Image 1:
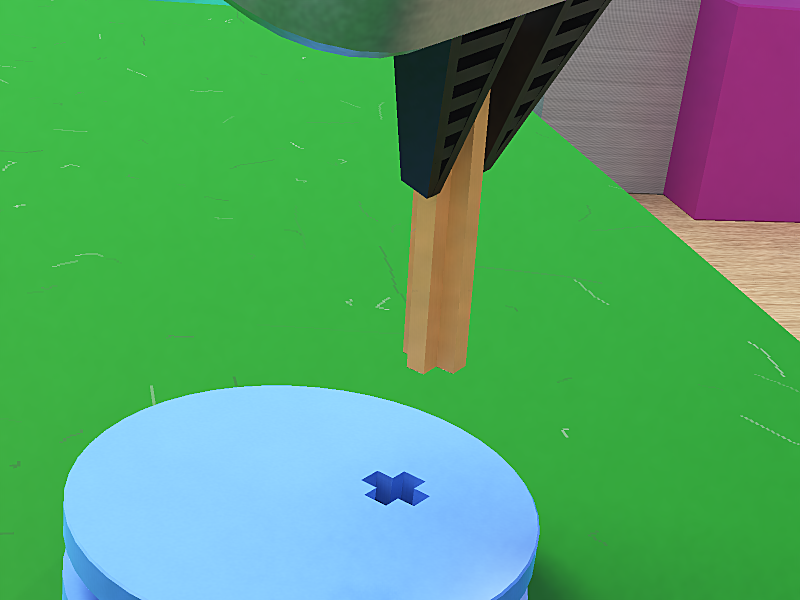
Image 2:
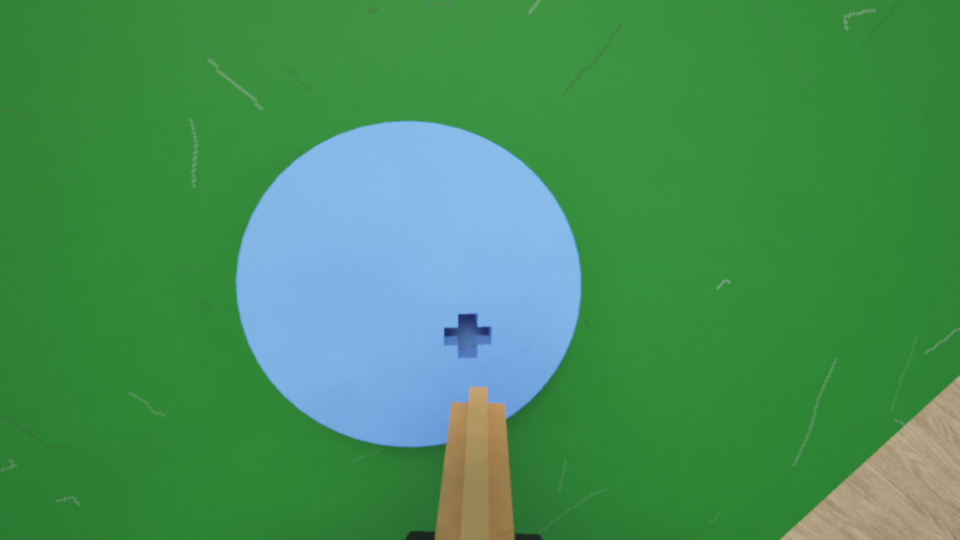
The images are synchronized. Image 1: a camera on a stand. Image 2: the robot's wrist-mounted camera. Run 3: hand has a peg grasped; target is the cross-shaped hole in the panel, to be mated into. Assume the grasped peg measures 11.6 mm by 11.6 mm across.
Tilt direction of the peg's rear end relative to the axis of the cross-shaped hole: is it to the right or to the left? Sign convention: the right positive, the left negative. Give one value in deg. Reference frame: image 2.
-5.7

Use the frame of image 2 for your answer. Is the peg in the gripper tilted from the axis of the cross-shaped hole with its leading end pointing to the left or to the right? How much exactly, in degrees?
5.7° right

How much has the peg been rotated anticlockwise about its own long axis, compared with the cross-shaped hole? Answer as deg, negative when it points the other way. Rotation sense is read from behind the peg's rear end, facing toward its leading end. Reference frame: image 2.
-0.5

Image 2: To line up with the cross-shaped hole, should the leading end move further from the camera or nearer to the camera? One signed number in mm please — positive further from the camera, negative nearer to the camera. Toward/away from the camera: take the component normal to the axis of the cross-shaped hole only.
-4.7
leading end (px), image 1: [433, 359]
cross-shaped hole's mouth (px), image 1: [395, 488]
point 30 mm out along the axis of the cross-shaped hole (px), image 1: [412, 350]
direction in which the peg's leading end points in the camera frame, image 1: [-0.05, 0.88, 0.46]
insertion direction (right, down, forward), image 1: [-0.11, 0.92, 0.39]
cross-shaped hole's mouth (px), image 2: [467, 336]
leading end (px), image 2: [477, 410]
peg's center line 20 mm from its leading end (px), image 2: [476, 470]
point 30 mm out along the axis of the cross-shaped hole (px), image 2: [477, 391]
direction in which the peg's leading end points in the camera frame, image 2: [0.01, -0.28, 0.96]
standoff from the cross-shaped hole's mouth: 29.7 mm
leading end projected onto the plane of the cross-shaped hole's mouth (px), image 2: [468, 352]
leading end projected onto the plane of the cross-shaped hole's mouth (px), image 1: [415, 497]

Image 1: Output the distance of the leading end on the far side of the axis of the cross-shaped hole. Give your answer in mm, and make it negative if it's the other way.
-2.4

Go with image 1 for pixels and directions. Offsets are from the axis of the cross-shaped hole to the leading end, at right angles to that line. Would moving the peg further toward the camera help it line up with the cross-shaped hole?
No
